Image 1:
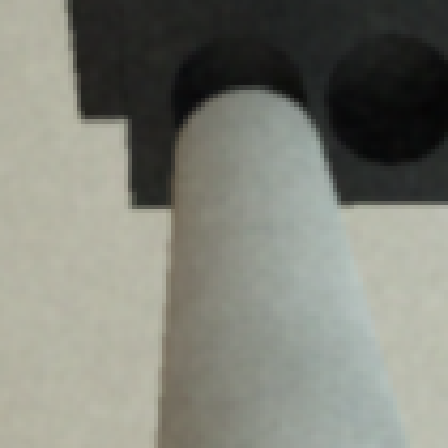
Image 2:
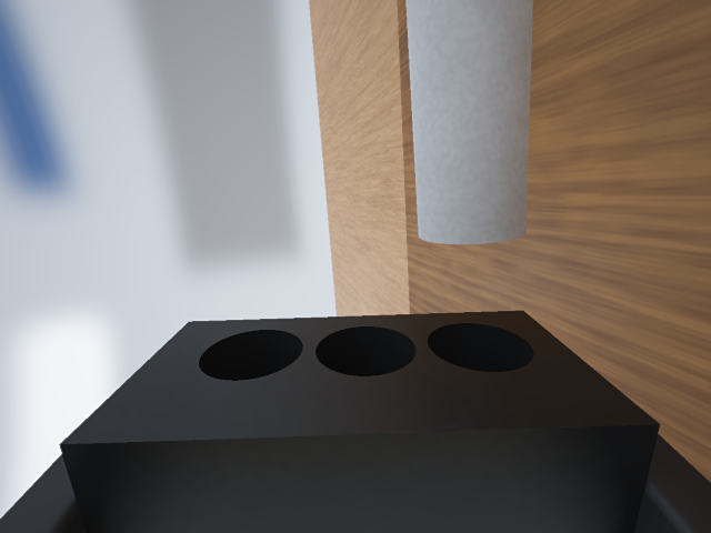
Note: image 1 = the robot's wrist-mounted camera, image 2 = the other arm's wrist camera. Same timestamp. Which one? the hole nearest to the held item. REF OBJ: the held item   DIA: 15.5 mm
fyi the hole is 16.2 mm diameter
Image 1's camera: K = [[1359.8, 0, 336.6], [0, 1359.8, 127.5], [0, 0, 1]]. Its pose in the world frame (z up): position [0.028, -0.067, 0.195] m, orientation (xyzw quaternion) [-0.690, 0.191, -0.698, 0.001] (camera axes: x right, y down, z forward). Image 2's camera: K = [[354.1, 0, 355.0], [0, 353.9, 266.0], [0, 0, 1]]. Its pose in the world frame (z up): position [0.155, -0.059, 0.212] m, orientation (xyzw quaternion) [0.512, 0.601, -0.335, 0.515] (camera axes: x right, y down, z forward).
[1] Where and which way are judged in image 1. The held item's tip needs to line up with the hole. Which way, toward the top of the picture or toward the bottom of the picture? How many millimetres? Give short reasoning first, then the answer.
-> Tip at (248, 160), hole at (238, 102)
Gap along the axis ≈ 18.0 mm
Pushed straight in, it lands at (254, 116)
Its miss has a component of 13.8 px toward the bottom of the picture
Scale that way ≈ 8.16 px/mm
Offset = 13.8 / 8.16 = 1.7 mm
Answer: Up, 1.7 mm
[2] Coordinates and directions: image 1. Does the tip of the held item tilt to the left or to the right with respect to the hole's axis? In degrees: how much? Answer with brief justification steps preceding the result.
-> Tip at (248, 160)
50 mm back along its center line: (271, 365)
If it were straight, that would be at (221, 366)
The difference has a component of 49.6 px to the right
At about 14.17 px/mm, that's 49.6 / 14.17 = 3.5 mm
Its back end leans asin(3.5 / 50) = 4° that way, so its tip points to the left
Answer: Left, 4°
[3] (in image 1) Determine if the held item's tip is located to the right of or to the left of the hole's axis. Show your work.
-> Tip at (248, 160), hole at (238, 102)
Gap along the axis ≈ 18.0 mm
Pushed straight in, it lands at (254, 116)
Its miss has a component of 15.3 px to the right
Scale that way ≈ 8.44 px/mm
Offset = 15.3 / 8.44 = 1.8 mm
Answer: Right
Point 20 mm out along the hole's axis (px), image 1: (230, 150)
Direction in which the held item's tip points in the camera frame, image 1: [-0.09, -0.27, 0.96]
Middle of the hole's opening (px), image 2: (478, 344)
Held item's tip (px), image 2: (470, 232)
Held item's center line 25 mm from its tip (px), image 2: (467, 49)
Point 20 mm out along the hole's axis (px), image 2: (486, 221)
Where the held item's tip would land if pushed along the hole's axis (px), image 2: (463, 339)
